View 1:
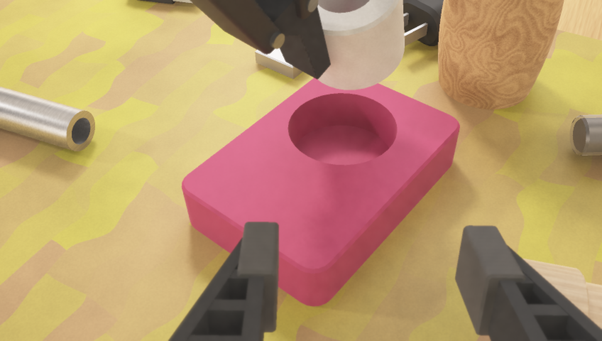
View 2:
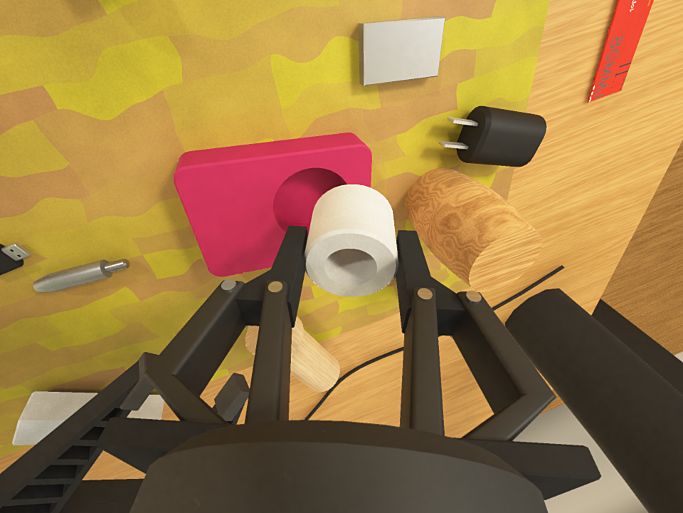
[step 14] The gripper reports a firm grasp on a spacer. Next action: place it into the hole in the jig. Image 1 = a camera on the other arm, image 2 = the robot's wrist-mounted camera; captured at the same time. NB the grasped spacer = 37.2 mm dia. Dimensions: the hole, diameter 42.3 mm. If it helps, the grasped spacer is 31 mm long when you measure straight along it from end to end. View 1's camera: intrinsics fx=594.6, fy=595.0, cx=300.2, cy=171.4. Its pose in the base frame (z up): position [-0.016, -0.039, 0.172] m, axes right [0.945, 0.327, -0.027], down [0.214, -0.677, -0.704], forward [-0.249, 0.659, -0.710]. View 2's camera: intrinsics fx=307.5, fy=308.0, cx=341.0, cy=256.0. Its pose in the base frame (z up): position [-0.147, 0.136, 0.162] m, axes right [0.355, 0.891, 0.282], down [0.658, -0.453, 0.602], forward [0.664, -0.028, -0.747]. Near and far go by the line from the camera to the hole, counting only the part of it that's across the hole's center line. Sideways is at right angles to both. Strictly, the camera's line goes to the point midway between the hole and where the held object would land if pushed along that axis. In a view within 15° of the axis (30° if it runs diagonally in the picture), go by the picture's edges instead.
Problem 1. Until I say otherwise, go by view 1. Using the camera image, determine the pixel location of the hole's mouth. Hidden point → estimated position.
(342, 126)
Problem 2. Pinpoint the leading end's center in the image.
(353, 48)
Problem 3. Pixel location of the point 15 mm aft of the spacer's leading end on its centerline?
(349, 21)
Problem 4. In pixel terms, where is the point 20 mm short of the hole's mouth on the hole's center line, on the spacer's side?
(343, 85)
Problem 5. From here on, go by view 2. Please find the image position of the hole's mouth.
(313, 206)
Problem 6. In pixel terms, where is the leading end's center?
(352, 219)
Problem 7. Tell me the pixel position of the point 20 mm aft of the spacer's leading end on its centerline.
(351, 248)
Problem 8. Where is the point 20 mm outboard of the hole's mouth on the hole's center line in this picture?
(322, 226)
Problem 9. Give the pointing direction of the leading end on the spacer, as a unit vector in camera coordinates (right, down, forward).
[0.05, -0.69, 0.72]
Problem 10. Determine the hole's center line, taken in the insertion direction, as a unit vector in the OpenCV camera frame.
[-0.28, -0.60, 0.75]
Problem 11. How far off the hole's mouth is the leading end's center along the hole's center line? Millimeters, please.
26.9 mm
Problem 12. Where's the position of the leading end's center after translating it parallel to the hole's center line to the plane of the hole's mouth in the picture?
(336, 193)
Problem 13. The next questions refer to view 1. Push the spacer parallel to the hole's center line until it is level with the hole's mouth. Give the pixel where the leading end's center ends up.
(351, 104)
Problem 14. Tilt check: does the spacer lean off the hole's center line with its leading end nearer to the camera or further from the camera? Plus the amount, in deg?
further, 19°
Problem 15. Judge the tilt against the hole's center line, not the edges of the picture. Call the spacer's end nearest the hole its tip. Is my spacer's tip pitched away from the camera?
Yes.
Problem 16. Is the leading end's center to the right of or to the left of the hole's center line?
right
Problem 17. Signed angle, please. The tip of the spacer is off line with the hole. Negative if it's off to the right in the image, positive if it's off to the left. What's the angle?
-8°
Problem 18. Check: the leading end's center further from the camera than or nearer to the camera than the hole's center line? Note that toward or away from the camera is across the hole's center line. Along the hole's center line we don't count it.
further
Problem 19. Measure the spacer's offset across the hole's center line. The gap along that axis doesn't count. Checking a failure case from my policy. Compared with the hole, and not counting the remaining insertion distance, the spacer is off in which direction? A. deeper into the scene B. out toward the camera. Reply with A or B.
A
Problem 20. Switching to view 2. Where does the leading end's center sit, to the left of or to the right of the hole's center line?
right
